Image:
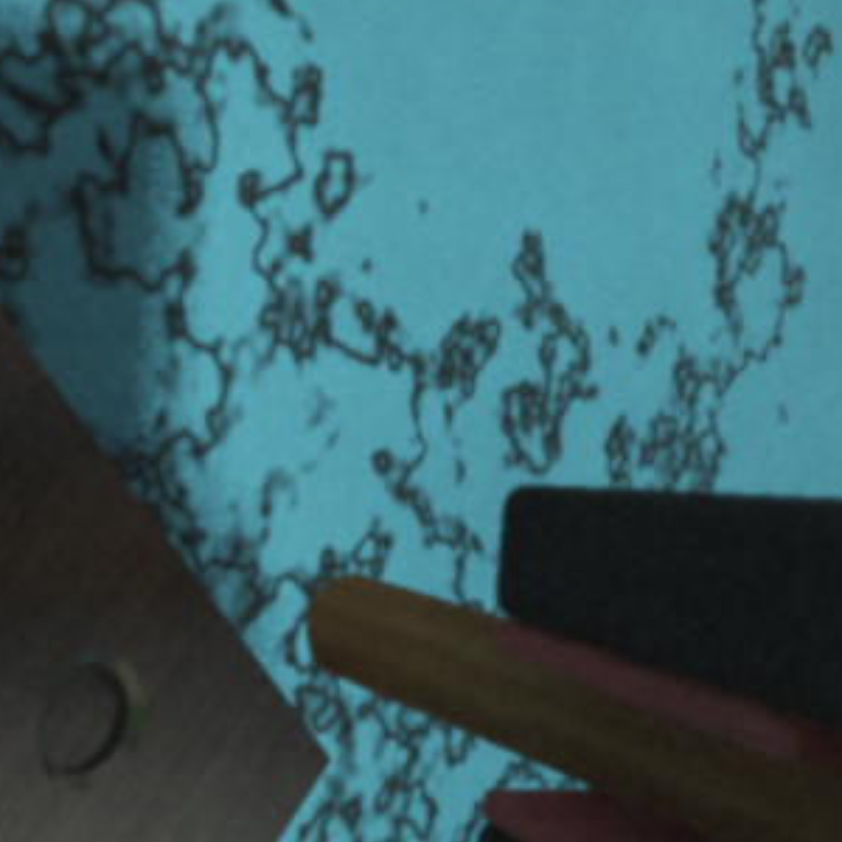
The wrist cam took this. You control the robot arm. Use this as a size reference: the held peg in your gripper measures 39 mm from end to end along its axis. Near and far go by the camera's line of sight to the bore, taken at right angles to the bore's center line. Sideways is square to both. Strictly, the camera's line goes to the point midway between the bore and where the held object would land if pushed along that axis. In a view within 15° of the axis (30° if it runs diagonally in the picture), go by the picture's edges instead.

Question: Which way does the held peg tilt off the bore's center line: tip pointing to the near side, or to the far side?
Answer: Far side

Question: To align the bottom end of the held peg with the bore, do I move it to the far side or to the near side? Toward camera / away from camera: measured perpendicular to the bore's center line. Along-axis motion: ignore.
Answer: Near side

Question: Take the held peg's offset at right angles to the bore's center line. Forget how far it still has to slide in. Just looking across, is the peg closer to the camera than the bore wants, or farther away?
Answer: farther away
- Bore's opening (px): (93, 722)
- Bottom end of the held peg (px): (348, 625)
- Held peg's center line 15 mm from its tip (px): (547, 697)
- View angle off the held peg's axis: 44.7 degrees
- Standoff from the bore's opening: 7.5 mm
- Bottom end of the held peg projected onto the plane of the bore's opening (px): (262, 599)
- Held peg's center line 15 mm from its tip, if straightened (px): (576, 693)
